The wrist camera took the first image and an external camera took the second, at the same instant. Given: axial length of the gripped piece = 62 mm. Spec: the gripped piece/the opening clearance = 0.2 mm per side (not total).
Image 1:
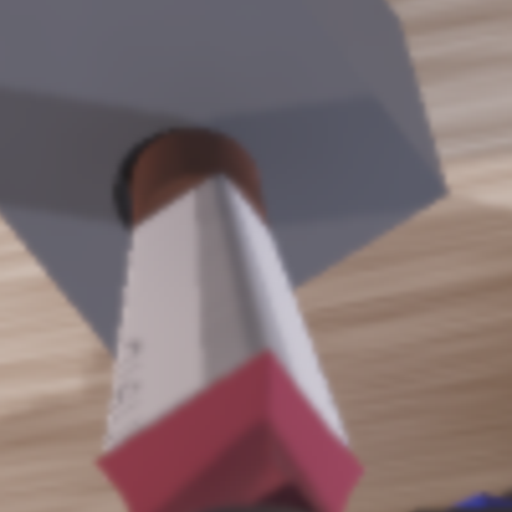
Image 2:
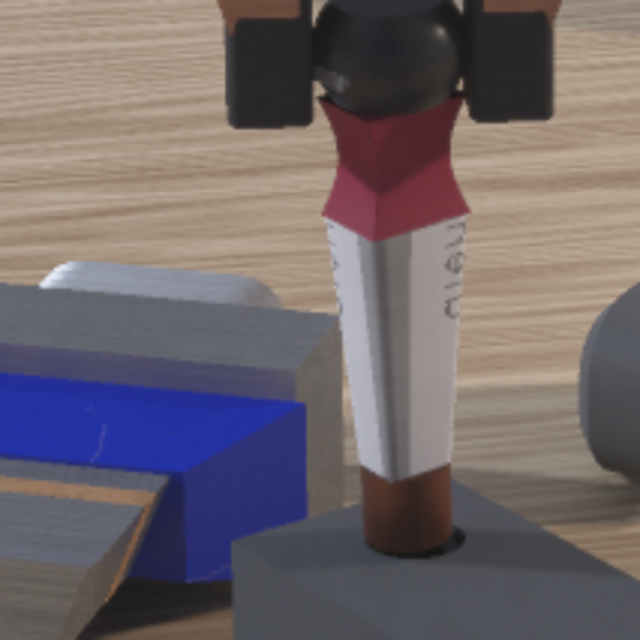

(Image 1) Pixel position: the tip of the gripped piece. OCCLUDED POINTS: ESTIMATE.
[195, 185]
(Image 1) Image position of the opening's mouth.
[185, 193]
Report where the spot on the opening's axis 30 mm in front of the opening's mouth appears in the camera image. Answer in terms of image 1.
[197, 424]
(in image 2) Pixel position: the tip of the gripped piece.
[408, 533]
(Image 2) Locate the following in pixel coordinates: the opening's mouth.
[415, 538]
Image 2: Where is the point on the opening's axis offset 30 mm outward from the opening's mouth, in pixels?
[412, 280]
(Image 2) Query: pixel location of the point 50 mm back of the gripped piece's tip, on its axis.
[392, 105]
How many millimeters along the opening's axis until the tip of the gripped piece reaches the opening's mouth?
1.2 mm
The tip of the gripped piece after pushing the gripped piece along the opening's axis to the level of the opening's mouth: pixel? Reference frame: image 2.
[408, 543]
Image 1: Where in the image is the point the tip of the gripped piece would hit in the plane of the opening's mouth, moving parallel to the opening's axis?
[195, 177]
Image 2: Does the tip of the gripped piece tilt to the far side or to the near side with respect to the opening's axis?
far side
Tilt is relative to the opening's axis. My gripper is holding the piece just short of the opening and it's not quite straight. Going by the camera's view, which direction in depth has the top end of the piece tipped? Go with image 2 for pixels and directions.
Toward the camera
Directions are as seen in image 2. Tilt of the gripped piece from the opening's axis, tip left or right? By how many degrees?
right, 1 degree
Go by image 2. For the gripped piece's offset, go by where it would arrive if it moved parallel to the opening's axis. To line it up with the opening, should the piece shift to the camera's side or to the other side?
the other side
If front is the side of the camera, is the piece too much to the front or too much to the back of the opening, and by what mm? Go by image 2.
Too much to the front, 1.3 mm.
